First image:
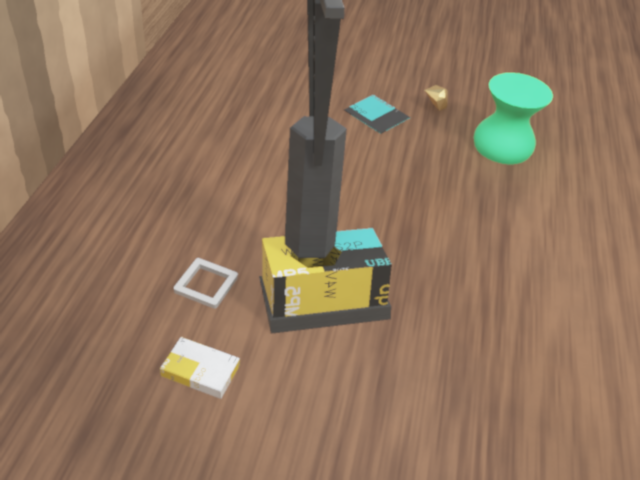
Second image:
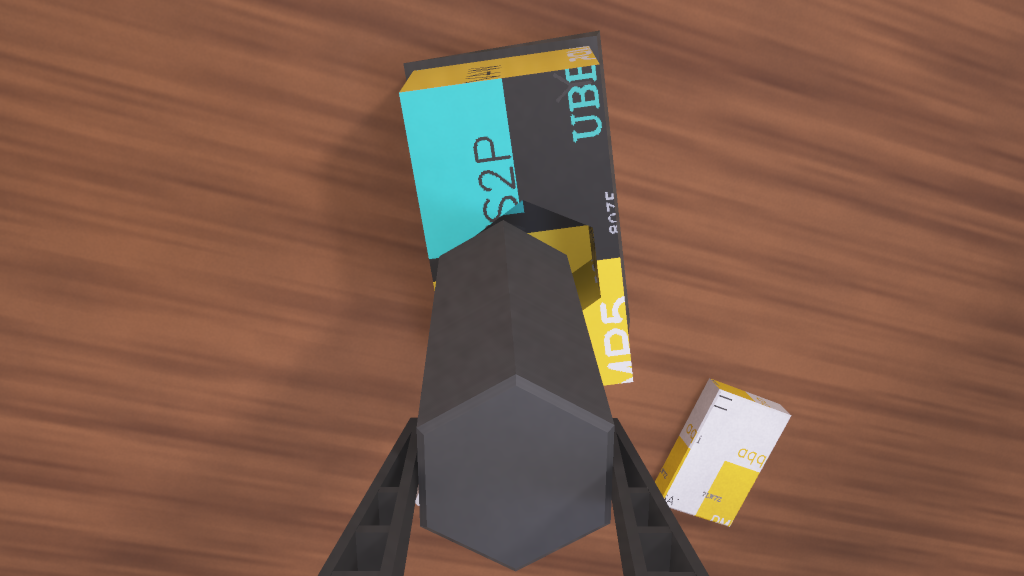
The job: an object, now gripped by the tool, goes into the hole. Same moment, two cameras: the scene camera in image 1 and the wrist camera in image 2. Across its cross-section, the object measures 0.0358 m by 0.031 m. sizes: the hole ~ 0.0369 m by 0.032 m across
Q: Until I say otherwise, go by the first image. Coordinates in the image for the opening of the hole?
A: (316, 253)
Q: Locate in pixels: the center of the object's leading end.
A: (309, 245)
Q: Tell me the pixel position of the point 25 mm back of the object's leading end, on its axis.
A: (312, 215)
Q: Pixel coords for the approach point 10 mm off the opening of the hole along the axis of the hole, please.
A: (316, 241)
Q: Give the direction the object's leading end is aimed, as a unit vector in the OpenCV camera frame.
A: [-0.07, 0.82, 0.58]
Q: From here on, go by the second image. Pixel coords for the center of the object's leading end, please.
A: (503, 288)
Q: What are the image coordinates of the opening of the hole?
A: (532, 271)
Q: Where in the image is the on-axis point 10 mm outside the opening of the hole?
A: (533, 285)
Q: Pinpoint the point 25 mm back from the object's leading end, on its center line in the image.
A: (505, 326)
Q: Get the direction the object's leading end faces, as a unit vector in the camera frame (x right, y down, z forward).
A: [-0.03, -0.33, 0.94]
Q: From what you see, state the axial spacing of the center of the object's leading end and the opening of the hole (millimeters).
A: 1.8 mm
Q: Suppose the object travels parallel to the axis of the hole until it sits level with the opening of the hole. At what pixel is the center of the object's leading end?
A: (503, 286)
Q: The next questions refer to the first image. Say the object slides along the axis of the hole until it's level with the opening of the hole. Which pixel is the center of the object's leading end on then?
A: (309, 247)
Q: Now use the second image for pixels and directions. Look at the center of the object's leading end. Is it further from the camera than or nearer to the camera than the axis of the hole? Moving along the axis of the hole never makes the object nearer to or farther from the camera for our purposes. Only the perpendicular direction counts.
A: Further
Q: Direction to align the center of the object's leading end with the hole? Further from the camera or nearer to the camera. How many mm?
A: Nearer, 3.8 mm
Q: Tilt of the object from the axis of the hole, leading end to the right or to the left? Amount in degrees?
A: Left, 2 degrees
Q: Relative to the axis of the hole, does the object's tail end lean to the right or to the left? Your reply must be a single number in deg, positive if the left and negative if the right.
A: -2
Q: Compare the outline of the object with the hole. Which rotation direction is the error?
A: Clockwise
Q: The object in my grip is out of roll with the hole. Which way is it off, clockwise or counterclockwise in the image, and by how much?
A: Clockwise, by 8°.
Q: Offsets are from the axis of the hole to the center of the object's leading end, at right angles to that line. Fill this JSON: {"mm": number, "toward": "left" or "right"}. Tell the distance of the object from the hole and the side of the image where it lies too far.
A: {"mm": 7.3, "toward": "left"}
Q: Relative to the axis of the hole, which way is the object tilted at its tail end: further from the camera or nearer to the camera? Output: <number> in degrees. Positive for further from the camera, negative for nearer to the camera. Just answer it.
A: -1
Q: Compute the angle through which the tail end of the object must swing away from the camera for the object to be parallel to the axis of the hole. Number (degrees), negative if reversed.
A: 1
